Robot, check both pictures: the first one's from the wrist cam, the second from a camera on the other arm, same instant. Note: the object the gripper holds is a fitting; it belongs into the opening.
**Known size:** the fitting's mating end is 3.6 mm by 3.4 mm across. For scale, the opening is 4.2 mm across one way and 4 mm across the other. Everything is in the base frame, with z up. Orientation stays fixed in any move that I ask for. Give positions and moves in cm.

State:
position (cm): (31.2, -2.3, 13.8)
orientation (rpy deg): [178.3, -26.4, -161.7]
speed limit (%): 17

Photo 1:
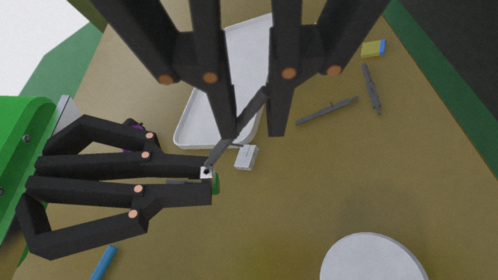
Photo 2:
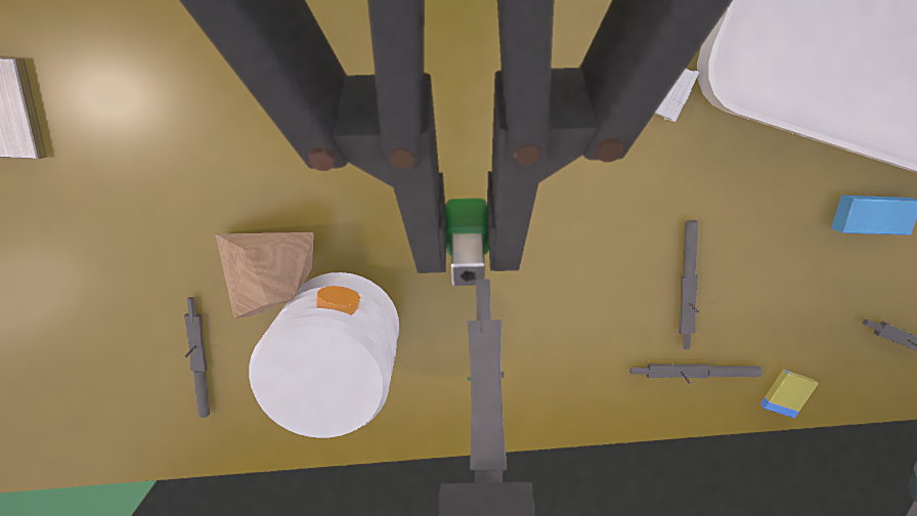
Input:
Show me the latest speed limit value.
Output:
17%
